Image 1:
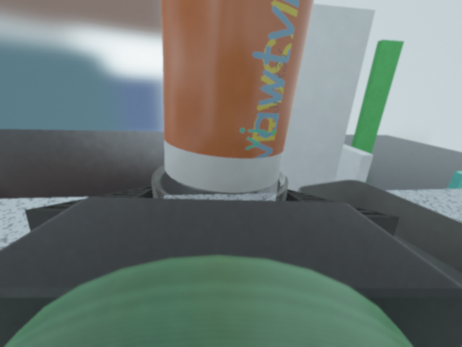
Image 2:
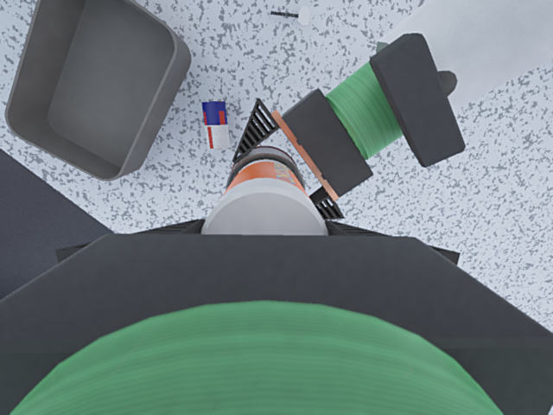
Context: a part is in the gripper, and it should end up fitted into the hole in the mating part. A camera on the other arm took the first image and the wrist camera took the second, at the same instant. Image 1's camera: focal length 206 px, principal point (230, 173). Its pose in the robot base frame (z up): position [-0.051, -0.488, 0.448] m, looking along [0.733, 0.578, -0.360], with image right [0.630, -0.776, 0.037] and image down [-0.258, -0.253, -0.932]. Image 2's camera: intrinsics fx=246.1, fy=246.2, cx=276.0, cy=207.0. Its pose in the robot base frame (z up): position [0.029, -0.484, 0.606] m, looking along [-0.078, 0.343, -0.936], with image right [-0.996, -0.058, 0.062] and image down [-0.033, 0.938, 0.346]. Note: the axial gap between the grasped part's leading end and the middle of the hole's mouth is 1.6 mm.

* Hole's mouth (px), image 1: (221, 173)
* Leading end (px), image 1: (222, 170)
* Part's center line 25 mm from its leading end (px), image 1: (226, 119)
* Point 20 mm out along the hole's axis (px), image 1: (222, 133)
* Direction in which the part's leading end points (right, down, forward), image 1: [-0.10, 0.92, 0.37]
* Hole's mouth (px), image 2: (266, 193)
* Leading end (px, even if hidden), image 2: (266, 193)
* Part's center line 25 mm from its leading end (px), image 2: (265, 201)
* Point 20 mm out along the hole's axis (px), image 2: (266, 201)
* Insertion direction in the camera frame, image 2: [-0.06, -0.34, 0.94]
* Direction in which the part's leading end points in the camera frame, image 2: [-0.04, -0.29, 0.96]
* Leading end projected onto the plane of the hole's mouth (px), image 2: (265, 192)
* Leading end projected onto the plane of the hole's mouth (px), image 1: (222, 173)

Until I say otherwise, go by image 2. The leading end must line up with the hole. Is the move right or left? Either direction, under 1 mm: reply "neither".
neither

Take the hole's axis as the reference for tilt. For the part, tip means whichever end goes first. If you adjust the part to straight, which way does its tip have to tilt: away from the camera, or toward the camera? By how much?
Toward the camera, 3.1 degrees

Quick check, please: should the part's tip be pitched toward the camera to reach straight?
Yes

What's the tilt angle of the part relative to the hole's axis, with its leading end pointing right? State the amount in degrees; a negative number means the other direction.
1.1
